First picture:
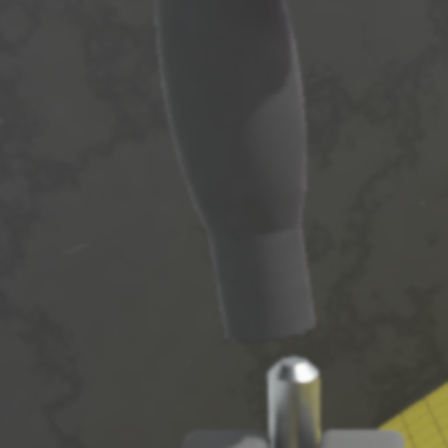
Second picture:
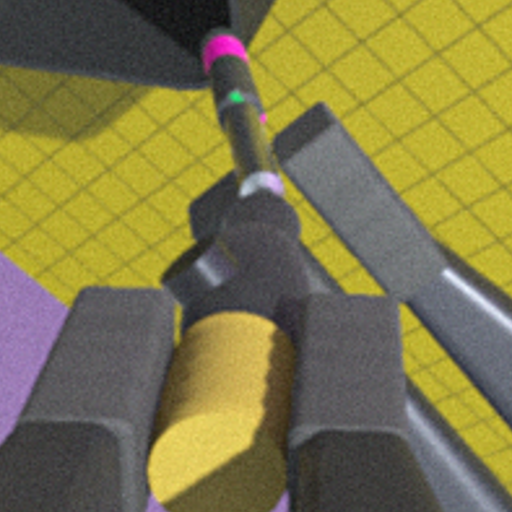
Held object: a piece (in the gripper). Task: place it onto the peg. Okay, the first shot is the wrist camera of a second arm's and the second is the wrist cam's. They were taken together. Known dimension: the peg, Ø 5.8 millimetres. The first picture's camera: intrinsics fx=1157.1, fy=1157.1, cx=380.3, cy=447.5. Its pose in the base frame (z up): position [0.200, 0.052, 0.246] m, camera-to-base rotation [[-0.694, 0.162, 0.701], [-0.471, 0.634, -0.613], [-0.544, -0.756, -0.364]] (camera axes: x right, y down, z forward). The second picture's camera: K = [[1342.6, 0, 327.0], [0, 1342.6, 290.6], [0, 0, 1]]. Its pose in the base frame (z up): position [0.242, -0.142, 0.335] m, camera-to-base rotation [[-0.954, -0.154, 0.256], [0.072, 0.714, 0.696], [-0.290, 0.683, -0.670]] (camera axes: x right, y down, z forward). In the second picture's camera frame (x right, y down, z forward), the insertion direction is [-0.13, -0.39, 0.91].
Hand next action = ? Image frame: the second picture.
Tilt the piece's tail end 9° to the right, pivoting on its leading end. Move the piece 1.2 mm to the right and 2.6 mm nearer to the camera. Then slide it straight on.
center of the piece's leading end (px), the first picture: [271, 333]
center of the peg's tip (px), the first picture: [292, 361]
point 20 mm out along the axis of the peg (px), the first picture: [287, 183]
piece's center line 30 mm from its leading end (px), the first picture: [226, 48]
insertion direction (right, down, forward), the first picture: [0.00, 0.92, 0.39]
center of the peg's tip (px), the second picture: [263, 196]
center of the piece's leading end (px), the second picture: [262, 227]
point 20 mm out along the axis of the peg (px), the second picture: [279, 252]
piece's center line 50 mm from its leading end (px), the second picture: [228, 414]
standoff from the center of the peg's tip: 4.0 mm
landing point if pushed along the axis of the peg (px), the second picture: [259, 216]
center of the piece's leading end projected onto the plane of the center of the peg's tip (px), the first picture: [272, 367]

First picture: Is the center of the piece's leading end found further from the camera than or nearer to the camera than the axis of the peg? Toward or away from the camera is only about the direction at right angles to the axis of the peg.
nearer

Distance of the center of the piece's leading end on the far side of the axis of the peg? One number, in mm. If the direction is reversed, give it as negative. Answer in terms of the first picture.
-1.7
